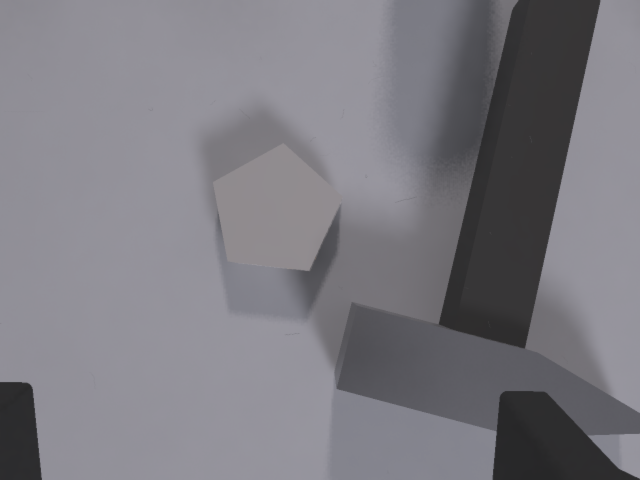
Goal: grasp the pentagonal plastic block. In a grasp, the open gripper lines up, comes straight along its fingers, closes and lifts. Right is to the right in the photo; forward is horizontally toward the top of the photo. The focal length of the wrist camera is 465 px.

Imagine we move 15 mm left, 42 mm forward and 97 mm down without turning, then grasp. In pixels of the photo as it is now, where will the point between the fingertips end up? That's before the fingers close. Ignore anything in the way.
(258, 255)

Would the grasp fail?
Yes.
